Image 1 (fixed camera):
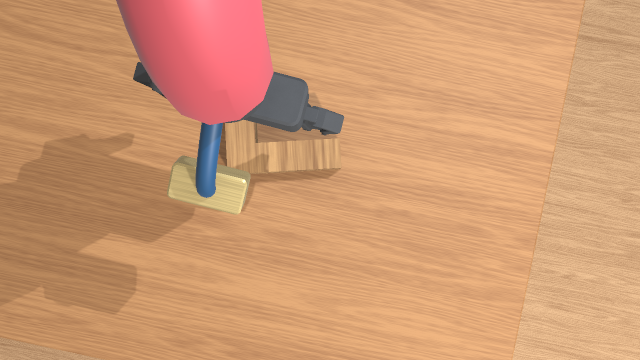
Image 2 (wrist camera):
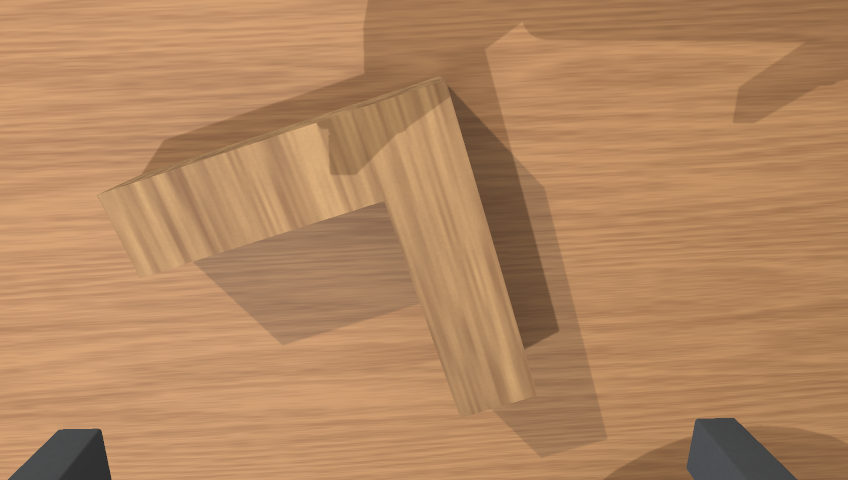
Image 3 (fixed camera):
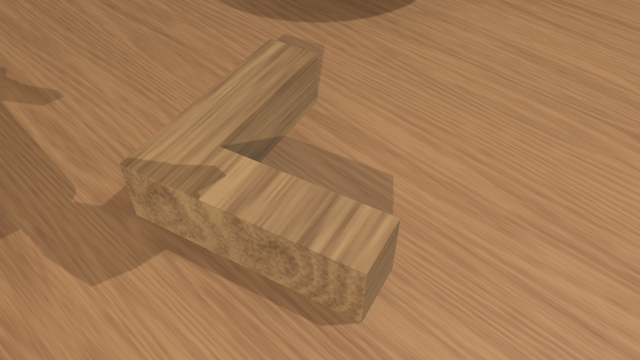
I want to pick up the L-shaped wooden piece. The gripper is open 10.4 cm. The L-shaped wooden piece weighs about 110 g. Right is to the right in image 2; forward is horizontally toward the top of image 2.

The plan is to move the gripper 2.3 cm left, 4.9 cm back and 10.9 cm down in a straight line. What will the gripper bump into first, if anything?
The L-shaped wooden piece
